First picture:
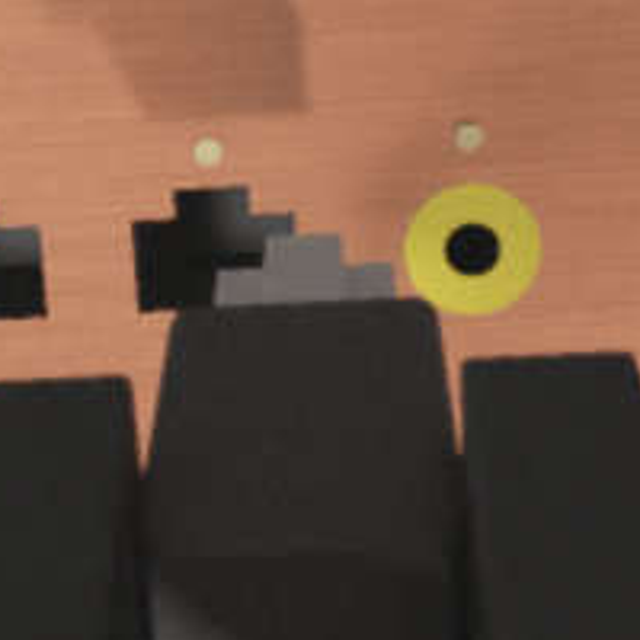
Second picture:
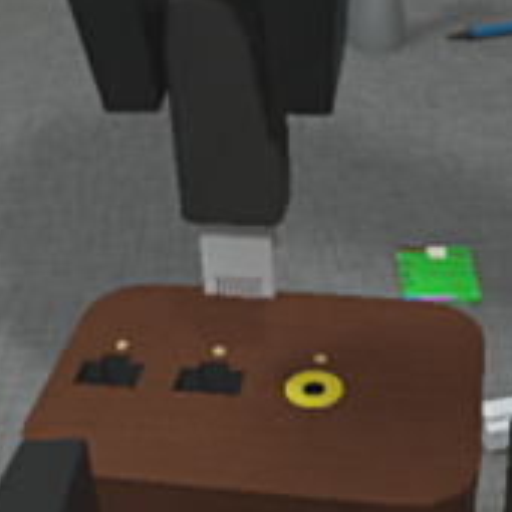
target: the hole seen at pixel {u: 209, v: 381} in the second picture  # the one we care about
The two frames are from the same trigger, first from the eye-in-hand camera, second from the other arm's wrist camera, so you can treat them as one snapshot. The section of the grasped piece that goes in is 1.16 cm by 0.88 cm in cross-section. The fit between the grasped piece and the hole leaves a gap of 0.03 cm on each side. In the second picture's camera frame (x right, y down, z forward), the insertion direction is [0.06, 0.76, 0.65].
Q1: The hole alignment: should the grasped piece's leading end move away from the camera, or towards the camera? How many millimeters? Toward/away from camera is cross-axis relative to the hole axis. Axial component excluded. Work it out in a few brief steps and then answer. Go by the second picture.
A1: The second picture: tip at (243, 285), hole at (209, 381)
The first picture: tip at (308, 312), hole at (215, 263)
Let g be the gap along the axis, d the offset away from the second picture's camera, and s the offset to the right in the second picture
s ≈ 7.4 mm
In the second picture it looks 15.5 mm out along the axis: 0.79 g + 0.61 d - 0.02 s = 15.5
In the first picture it looks 2.4 mm out along the axis: 0.28 g - 0.86 d - 0.42 s = 2.4
Solving: g = 19.8 mm, d = 0.0 mm
Final answer: 0.0 mm
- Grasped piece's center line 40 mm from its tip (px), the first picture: (305, 552)
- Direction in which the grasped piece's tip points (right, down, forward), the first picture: [0.06, -0.32, 0.94]
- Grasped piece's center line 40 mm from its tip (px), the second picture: (226, 64)
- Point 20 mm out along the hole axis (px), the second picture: (199, 288)
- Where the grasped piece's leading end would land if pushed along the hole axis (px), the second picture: (249, 377)
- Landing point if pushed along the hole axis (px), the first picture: (309, 232)
